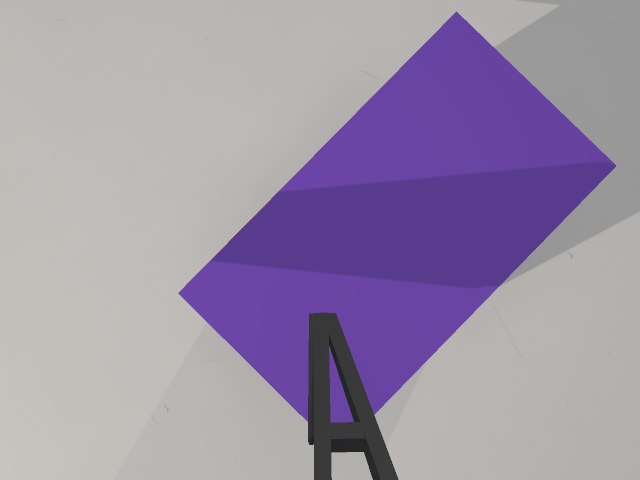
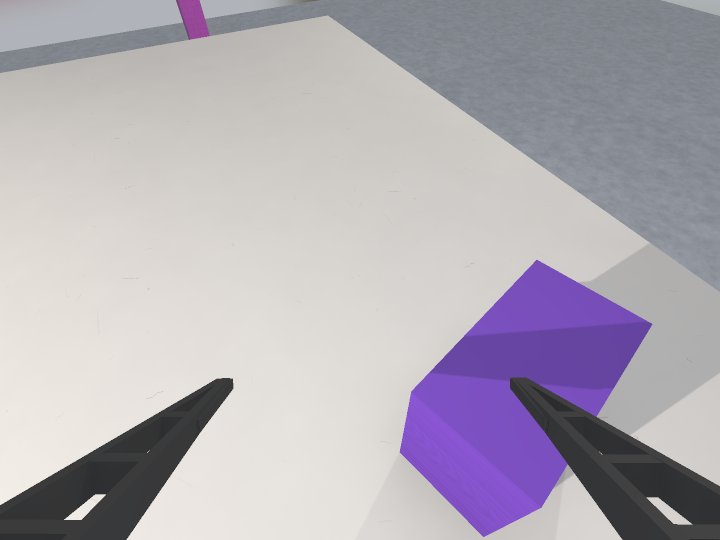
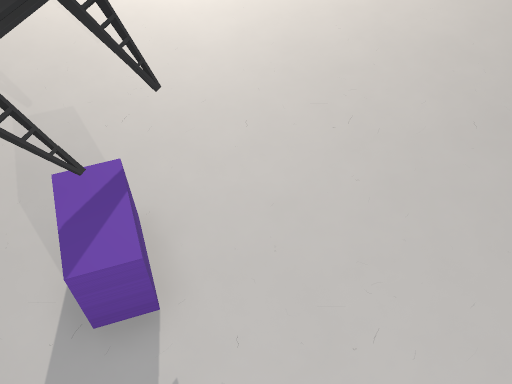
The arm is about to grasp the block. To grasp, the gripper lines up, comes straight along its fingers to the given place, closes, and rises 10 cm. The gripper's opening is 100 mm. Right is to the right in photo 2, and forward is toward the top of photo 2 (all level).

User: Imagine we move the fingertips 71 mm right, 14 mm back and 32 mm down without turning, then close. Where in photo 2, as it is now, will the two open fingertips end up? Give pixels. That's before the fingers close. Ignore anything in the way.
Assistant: (423, 449) and (678, 449)

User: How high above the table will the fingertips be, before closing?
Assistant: 72 mm

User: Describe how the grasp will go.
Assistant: It slips out as the fingers close.
